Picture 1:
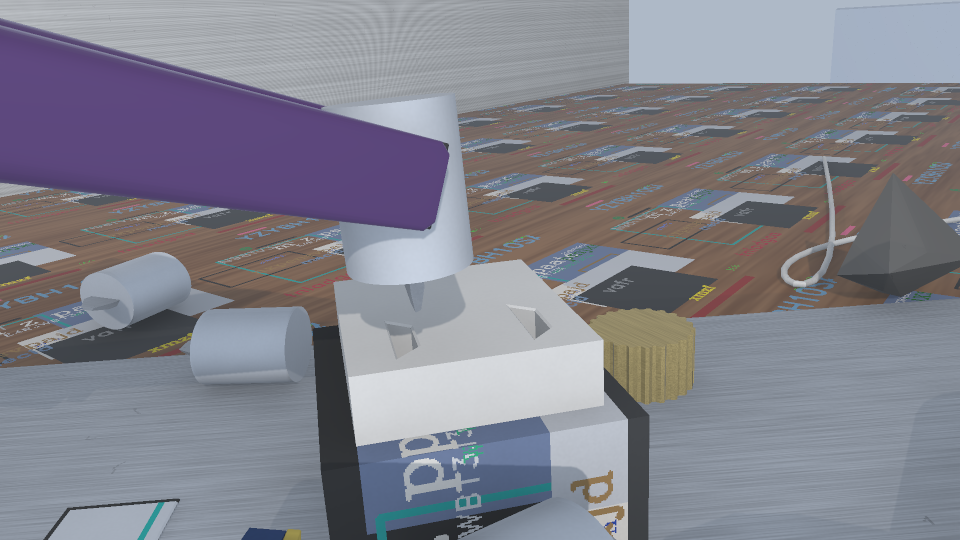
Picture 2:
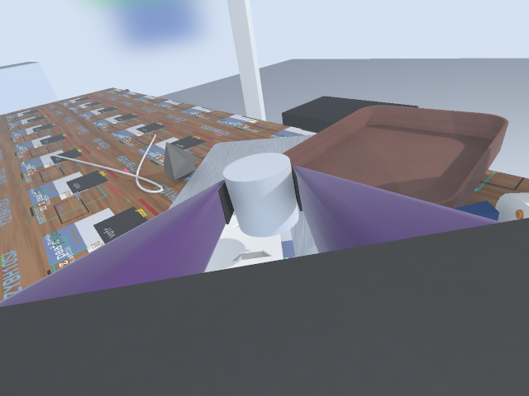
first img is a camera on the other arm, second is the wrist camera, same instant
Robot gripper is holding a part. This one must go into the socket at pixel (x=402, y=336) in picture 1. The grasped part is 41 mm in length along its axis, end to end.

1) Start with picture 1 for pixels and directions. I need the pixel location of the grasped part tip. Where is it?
(416,307)
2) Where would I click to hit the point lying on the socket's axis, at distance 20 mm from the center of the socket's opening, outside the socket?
(395,250)
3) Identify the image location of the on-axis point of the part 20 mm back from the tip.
(403,210)
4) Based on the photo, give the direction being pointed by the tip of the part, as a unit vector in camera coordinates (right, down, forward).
[0.11, 0.96, 0.25]
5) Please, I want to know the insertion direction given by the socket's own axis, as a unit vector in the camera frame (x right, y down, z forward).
[0.05, 0.95, 0.29]
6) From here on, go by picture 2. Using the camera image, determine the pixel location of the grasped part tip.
(272,233)
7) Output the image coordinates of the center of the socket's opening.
(251,254)
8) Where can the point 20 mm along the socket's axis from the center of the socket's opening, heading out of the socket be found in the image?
(244,226)
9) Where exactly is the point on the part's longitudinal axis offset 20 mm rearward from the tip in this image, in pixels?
(265,203)
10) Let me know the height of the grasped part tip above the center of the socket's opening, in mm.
11.4 mm
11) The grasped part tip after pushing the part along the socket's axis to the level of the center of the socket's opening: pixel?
(274,249)
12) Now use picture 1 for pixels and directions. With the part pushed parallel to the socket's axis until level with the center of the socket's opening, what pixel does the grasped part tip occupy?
(420,358)
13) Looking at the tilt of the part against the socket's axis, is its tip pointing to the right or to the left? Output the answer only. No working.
right
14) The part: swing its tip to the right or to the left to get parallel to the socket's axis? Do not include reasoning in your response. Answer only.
left
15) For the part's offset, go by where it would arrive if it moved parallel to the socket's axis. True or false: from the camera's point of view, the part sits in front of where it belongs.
True
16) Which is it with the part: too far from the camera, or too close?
Too close to the camera, 12.9 mm.
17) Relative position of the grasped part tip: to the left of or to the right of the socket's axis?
right
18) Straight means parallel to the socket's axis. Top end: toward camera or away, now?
away
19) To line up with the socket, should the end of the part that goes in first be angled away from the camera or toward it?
away
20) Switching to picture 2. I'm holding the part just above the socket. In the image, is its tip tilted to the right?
Yes
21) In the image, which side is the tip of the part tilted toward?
Right
